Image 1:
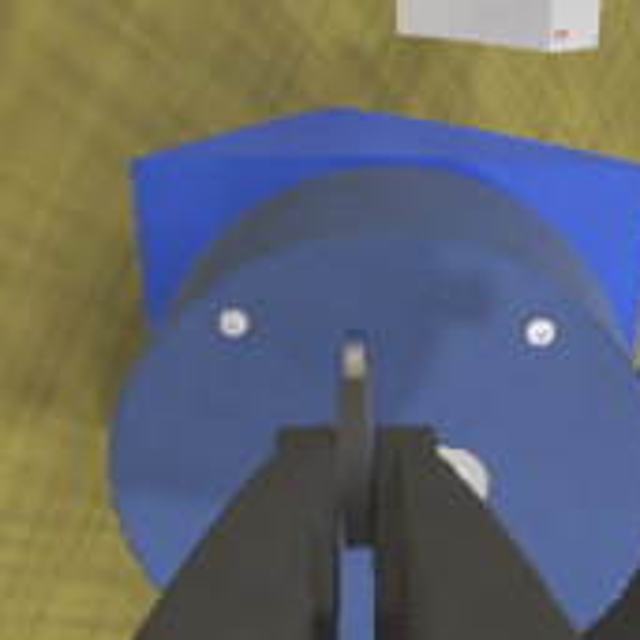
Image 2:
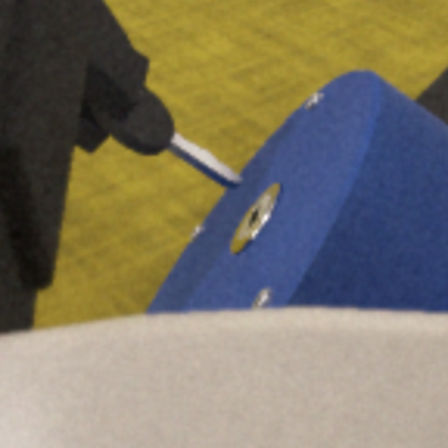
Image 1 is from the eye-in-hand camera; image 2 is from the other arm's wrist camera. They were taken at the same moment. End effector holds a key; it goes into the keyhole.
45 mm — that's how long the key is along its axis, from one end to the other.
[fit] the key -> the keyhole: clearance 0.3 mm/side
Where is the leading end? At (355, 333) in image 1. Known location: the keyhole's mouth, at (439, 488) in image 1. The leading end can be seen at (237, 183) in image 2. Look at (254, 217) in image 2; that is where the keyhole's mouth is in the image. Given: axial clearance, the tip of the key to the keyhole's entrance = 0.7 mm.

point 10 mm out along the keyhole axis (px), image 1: (439, 521)
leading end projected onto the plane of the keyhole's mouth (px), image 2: (240, 185)
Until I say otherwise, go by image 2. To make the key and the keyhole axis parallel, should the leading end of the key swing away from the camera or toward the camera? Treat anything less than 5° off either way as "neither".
toward
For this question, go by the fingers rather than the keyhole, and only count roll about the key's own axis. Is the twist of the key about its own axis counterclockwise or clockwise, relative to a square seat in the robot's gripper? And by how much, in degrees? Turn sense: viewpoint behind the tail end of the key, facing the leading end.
Can't tell exactly from this view: probably between 16° clockwise and 15° counterclockwise. A closer look or another angle would help.
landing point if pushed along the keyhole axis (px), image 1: (355, 332)
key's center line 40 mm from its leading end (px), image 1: (356, 497)
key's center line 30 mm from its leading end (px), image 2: (141, 119)
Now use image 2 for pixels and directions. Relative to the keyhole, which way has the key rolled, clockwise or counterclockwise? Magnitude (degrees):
Hard to tell from this view: somewhere between 13° clockwise and 19° counterclockwise. A closer look or another angle would help.
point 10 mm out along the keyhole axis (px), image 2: (218, 192)
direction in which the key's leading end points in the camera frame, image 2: [0.77, 0.56, 0.29]
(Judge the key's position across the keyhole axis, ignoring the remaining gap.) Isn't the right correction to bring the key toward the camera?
Yes
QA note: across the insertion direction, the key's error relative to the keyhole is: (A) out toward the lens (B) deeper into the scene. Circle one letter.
B
